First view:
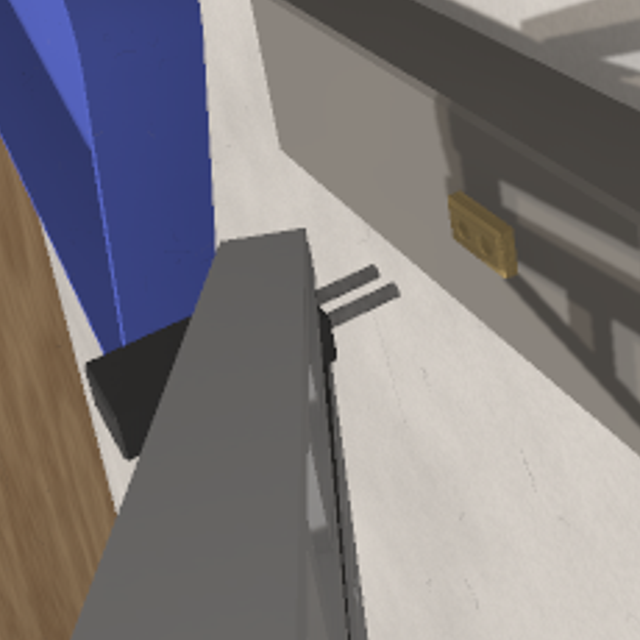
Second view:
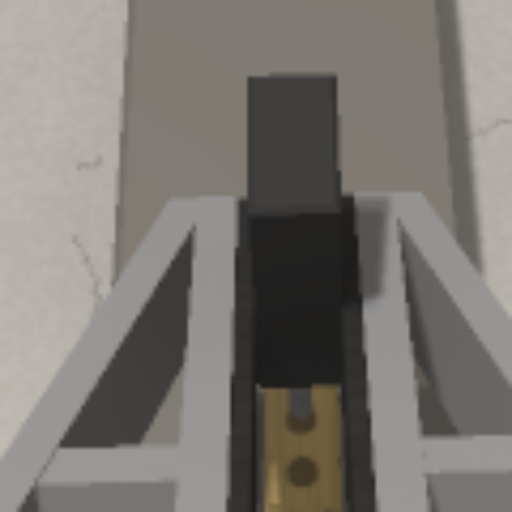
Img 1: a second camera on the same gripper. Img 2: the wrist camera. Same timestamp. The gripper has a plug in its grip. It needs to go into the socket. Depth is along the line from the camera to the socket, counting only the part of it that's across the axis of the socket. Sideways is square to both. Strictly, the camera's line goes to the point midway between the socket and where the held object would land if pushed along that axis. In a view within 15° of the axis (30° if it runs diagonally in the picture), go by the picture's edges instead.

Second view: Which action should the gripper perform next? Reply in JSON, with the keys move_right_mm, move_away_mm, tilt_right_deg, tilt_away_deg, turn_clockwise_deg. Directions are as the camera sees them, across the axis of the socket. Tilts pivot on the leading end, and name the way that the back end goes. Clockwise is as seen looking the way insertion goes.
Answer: {"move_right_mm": 0.0, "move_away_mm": 0.2, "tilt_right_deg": 0, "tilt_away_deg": 0, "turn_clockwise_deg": 0}
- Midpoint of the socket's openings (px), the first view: (473, 237)
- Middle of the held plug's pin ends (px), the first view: (385, 280)
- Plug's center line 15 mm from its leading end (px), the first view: (234, 350)
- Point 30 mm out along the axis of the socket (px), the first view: (174, 376)
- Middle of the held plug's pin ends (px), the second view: (300, 380)
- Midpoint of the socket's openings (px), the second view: (301, 443)
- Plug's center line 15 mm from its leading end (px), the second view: (296, 257)
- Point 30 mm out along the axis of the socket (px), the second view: (296, 202)
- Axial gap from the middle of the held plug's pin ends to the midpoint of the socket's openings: 9.6 mm
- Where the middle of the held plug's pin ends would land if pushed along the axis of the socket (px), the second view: (301, 446)
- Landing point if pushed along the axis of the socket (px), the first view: (474, 238)
